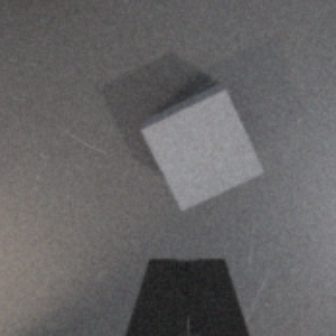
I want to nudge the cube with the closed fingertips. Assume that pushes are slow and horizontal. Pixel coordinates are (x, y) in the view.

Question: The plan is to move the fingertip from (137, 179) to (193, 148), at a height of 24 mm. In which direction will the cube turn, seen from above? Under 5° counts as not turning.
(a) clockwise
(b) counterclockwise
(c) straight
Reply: c

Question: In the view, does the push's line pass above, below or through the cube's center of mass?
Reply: Through it

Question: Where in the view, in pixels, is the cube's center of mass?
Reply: (202, 143)
